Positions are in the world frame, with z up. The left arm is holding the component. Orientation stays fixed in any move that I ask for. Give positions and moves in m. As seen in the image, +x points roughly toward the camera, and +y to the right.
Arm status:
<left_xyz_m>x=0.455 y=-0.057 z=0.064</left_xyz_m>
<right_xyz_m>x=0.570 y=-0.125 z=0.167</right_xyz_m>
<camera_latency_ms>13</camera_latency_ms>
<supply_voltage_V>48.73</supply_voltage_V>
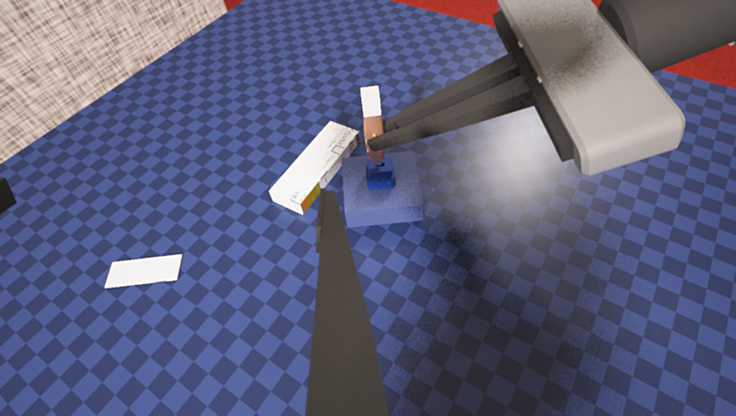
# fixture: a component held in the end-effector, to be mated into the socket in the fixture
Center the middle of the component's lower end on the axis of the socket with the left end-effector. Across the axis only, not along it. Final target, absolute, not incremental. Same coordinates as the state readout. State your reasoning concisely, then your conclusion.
Now at x=0.455 y=-0.057 z=0.064
Move by x=-0.001 y=0.002 z=0.000
x: 0.455 - 0.001 = 0.454
y: -0.057 + 0.002 = -0.055
z: 0.064 + 0.000 = 0.064
Answer: x=0.454 y=-0.055 z=0.064

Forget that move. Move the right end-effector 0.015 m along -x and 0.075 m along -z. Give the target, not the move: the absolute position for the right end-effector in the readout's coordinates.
x=0.555 y=-0.125 z=0.092
